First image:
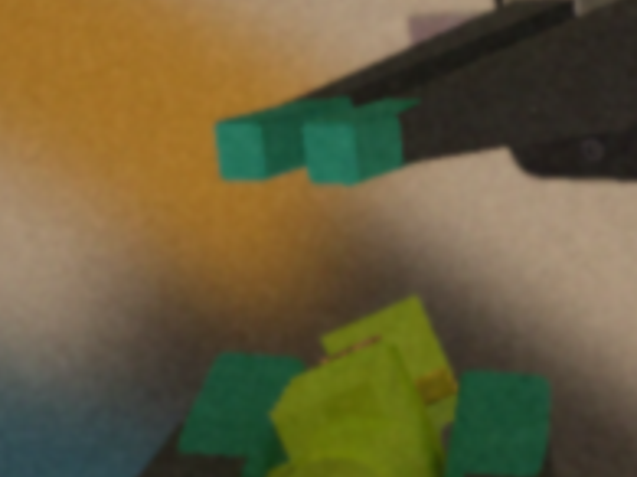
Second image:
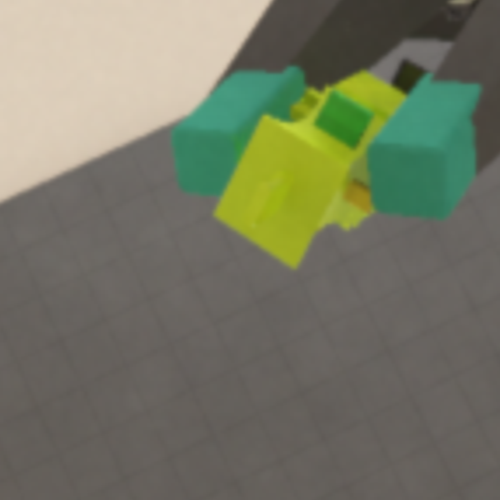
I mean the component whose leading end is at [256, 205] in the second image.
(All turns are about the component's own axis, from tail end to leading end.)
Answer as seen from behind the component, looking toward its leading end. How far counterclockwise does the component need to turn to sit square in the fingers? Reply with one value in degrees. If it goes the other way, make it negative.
-28.1
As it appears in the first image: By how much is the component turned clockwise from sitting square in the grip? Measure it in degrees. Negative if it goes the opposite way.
-28.1
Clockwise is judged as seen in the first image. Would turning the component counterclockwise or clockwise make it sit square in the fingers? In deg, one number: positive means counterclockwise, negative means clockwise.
-28.1
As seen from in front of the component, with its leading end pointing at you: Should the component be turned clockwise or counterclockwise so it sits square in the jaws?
Counterclockwise
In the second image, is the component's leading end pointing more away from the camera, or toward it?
Toward
